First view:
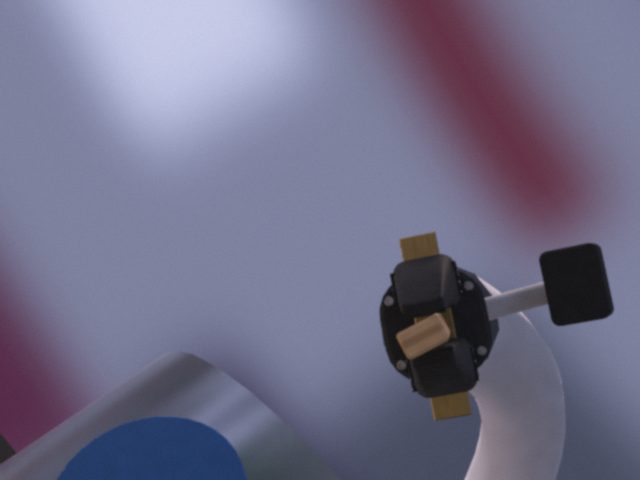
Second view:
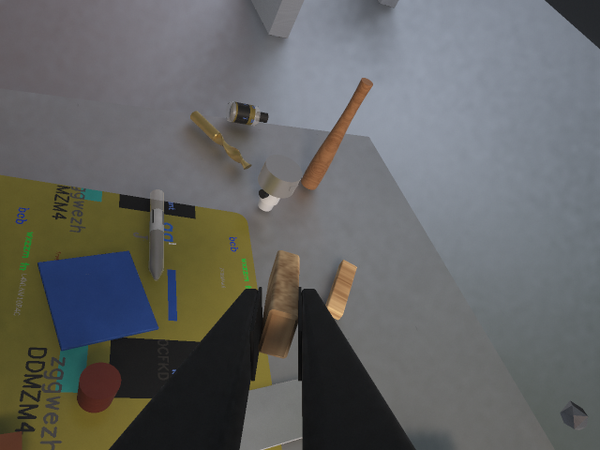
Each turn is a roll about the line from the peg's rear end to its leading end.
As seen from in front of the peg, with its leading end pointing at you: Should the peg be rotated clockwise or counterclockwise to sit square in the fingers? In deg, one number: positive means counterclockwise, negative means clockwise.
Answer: -17
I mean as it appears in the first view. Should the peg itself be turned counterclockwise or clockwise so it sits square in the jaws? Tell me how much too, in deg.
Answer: clockwise, 17°
